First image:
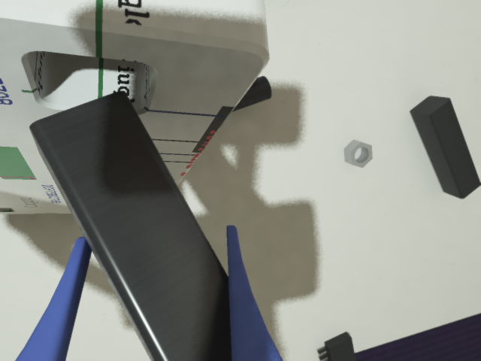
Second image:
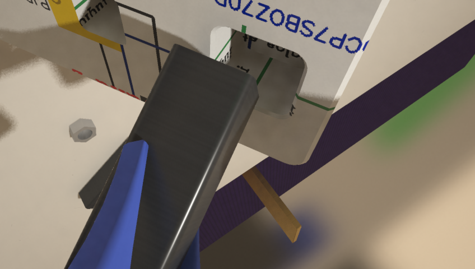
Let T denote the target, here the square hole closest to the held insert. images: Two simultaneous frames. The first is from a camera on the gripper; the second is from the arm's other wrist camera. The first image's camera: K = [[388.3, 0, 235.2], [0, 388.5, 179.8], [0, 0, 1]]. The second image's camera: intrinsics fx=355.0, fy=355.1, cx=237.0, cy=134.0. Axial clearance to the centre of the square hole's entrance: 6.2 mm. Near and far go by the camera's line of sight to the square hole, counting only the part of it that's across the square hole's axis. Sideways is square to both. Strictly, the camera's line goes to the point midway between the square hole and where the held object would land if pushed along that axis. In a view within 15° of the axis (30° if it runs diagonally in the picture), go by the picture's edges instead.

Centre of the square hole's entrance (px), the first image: (94, 88)
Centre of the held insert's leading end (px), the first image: (80, 124)
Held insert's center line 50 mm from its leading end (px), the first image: (176, 299)
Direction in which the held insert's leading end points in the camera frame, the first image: [-0.49, -0.87, 0.05]
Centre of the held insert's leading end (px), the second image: (219, 73)
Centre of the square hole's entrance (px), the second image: (253, 76)
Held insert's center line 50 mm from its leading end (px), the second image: (139, 241)
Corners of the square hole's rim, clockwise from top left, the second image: (214, 24), (307, 59), (286, 120), (211, 89)
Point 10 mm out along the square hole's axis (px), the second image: (239, 100)
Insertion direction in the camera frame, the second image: [0.41, -0.74, 0.53]
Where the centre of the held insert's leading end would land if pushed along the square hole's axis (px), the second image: (229, 59)
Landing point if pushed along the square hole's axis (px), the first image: (81, 101)

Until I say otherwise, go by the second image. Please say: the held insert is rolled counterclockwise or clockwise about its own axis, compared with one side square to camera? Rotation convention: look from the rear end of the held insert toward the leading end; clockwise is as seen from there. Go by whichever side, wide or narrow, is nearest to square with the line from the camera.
Counterclockwise

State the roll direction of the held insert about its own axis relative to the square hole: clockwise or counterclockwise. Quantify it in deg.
Clockwise, 1°

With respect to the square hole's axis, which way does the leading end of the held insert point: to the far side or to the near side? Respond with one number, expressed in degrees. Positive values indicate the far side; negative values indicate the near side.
-27

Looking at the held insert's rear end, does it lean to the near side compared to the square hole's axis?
No

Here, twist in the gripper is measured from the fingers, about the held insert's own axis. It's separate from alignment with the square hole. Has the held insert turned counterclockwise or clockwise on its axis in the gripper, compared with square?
Clockwise

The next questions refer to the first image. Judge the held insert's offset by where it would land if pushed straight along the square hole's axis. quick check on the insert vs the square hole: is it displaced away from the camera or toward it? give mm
away from the camera, 8 mm

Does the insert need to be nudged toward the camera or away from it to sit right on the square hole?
Toward it
